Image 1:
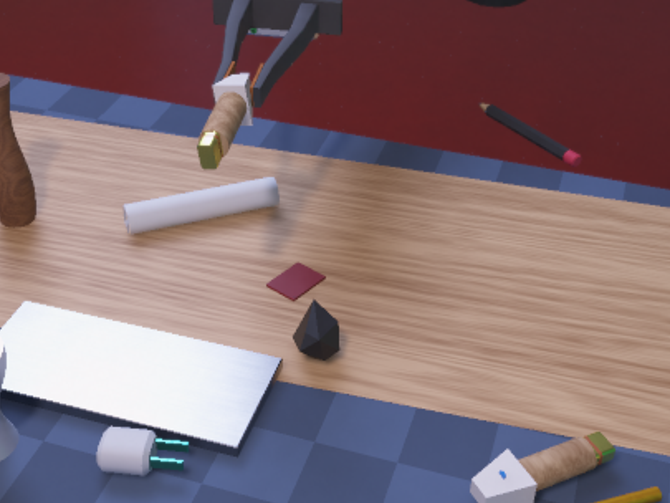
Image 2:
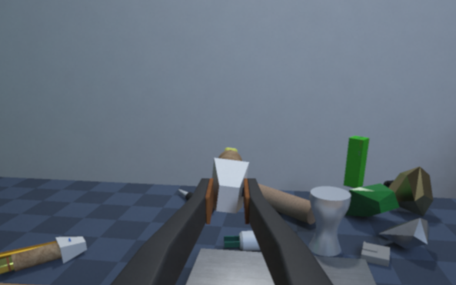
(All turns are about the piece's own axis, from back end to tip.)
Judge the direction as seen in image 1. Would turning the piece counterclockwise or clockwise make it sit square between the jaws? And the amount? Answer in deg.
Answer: 7 deg clockwise
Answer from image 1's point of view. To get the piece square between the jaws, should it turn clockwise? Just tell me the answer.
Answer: yes
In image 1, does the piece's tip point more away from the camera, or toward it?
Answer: toward
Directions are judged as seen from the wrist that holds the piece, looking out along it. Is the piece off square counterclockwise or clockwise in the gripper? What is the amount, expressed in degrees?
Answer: 7 deg clockwise
